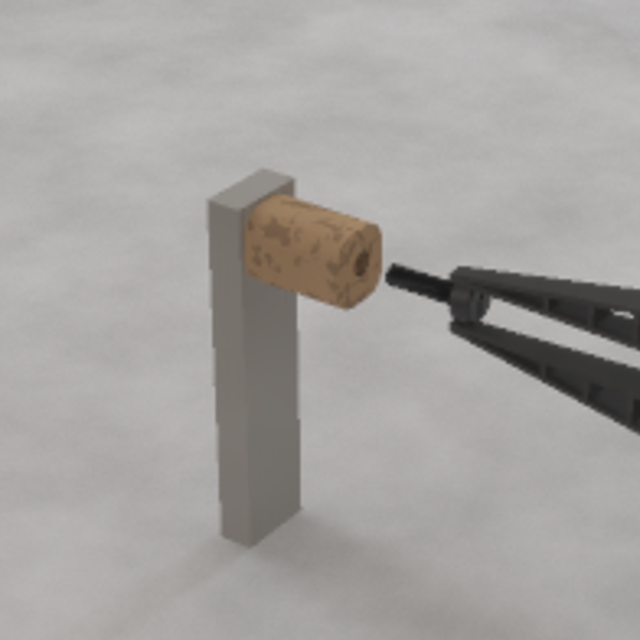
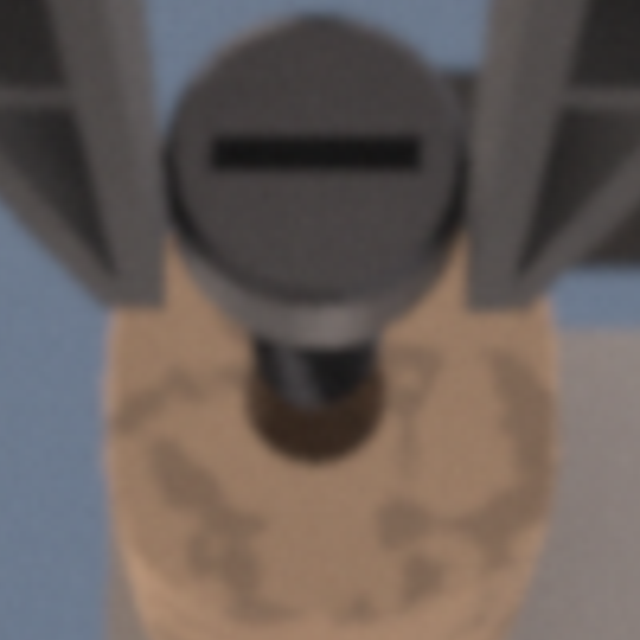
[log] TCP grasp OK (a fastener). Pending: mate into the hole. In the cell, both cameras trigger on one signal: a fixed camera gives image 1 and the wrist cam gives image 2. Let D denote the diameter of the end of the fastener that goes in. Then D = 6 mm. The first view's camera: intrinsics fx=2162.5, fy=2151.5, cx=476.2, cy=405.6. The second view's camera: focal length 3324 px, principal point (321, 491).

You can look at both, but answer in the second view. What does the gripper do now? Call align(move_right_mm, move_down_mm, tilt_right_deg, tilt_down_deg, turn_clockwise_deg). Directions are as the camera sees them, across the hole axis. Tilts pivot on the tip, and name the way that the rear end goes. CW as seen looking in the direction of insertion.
align(0.0, -0.1, 0, 0, 0)

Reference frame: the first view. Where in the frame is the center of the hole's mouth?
(361, 263)

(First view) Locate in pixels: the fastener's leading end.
(391, 273)

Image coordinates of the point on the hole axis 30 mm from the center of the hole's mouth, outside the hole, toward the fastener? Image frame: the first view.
(462, 297)

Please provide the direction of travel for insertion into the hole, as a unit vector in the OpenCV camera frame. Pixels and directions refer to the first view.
[-0.84, -0.30, 0.45]

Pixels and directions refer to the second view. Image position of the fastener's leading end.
(316, 346)

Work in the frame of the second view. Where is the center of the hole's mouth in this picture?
(315, 395)

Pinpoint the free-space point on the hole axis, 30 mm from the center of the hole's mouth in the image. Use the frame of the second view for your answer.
(316, 200)

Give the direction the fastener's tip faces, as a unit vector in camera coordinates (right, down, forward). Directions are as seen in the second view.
[0.00, 0.22, 0.97]

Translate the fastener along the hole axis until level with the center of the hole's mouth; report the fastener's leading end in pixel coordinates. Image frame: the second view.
(315, 396)

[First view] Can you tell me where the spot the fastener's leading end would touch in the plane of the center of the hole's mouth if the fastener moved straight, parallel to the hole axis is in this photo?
(361, 264)
